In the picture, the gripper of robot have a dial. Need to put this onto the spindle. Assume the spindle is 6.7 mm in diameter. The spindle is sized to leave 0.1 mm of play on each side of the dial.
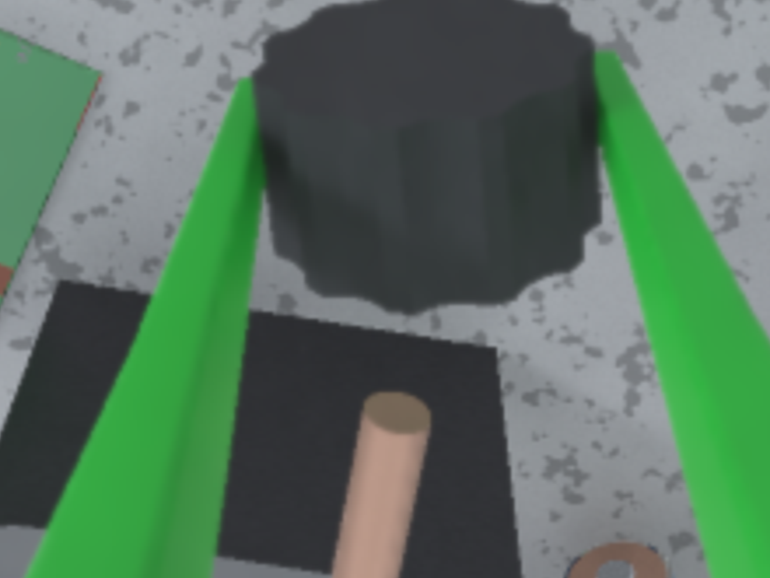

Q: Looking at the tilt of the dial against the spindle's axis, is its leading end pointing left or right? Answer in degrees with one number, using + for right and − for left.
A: 14.2

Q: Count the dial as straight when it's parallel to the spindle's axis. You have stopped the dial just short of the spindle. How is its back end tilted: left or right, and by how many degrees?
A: Left, 14.2°

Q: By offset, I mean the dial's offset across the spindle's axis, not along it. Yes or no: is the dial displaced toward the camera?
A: No

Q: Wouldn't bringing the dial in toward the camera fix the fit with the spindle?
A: Yes

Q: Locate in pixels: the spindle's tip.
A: [397, 412]

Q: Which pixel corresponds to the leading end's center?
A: [434, 221]

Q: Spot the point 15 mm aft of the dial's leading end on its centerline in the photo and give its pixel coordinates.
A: [422, 80]

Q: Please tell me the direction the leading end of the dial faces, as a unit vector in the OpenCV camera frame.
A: [0.11, 0.94, 0.34]

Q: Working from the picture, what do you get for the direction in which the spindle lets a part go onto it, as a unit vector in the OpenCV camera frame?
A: [-0.14, 0.93, 0.34]

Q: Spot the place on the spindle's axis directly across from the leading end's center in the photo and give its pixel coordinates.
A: [431, 242]

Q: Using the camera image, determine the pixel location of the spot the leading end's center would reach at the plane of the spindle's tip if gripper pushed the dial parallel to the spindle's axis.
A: [401, 388]

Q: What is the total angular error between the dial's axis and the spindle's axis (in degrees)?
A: 14.3 degrees
